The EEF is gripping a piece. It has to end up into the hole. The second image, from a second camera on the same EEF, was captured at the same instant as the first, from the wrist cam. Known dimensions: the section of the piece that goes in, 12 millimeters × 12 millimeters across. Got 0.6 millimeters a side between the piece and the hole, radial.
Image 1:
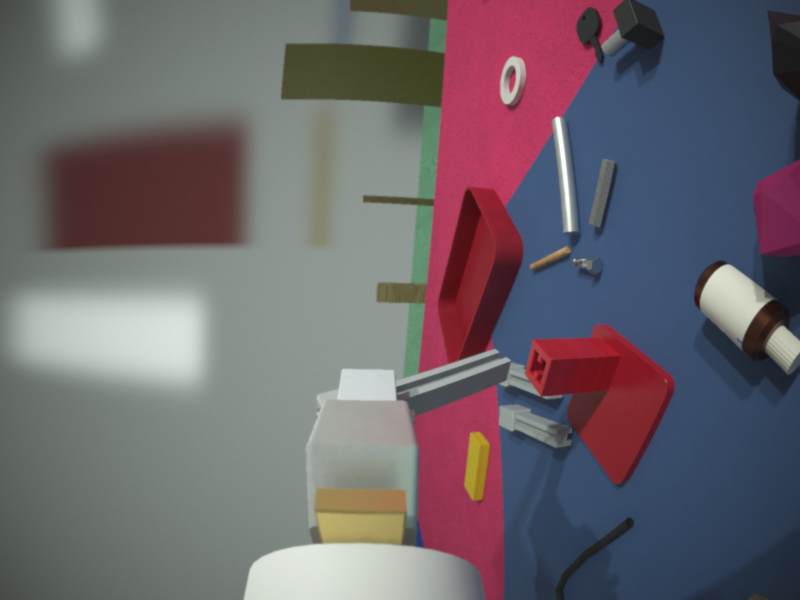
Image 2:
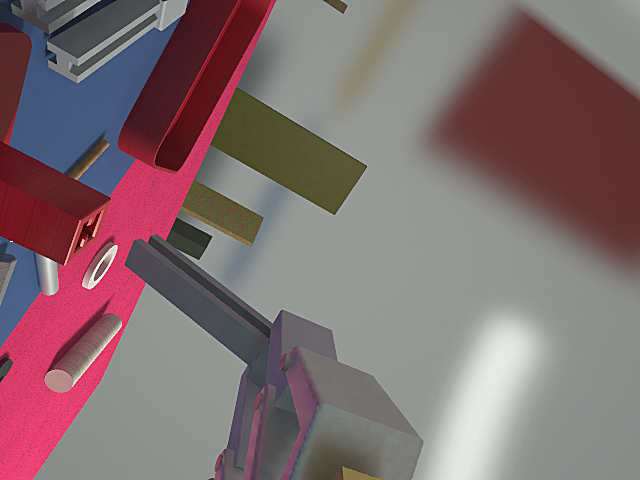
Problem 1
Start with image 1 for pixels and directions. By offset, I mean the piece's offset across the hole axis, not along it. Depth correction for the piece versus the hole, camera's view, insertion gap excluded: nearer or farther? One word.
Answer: nearer
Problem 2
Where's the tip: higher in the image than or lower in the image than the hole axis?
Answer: higher
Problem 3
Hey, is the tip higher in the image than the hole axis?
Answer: yes
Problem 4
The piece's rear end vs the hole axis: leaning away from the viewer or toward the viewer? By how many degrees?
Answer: 18° toward
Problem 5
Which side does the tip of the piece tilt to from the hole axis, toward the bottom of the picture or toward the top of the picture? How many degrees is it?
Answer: 15° up
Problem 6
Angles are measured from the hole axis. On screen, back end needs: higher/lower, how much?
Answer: Higher, 15°
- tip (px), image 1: (500, 364)
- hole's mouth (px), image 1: (536, 367)
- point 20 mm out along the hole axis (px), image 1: (501, 369)
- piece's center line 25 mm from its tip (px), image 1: (461, 379)
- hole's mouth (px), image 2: (89, 231)
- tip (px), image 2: (140, 249)
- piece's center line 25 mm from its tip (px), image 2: (187, 286)
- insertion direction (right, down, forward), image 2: [-0.86, -0.47, -0.19]
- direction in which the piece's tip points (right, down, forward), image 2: [-0.80, -0.56, 0.19]
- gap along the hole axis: 18.7 mm
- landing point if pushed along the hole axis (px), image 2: (95, 226)
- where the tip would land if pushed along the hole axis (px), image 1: (533, 363)
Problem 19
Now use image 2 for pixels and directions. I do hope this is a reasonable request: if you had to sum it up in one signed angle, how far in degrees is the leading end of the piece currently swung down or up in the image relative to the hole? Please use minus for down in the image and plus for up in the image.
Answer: +11°
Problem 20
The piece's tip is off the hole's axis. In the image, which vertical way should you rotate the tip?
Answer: Down
